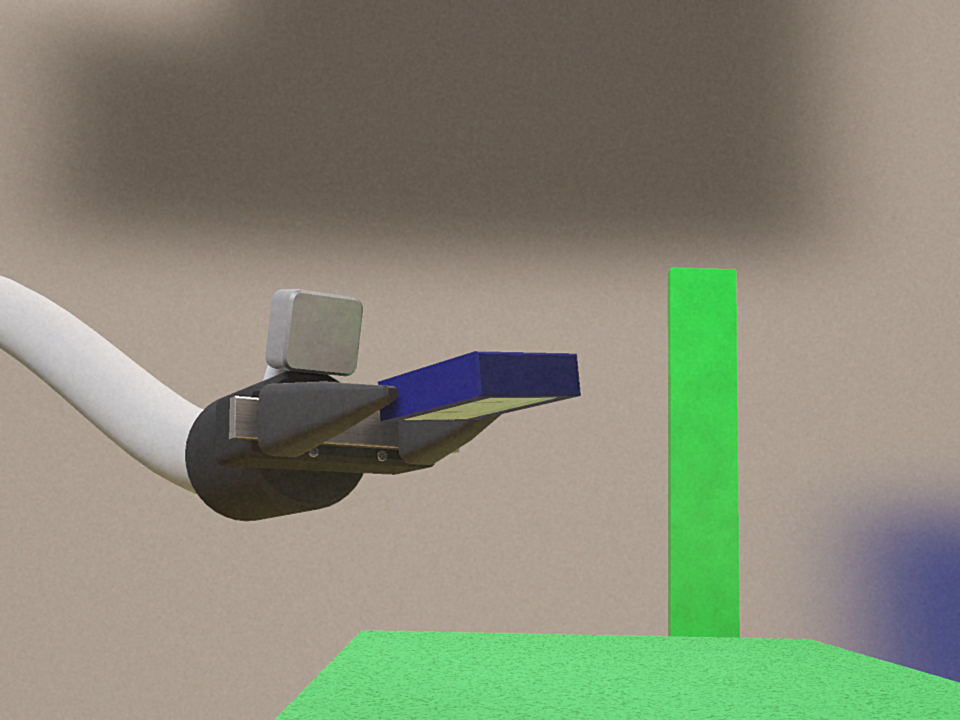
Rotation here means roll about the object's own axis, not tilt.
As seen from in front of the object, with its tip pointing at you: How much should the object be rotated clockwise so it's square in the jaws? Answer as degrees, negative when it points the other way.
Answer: 5
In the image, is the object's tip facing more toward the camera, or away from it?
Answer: Toward
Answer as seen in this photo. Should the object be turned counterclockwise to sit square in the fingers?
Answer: No
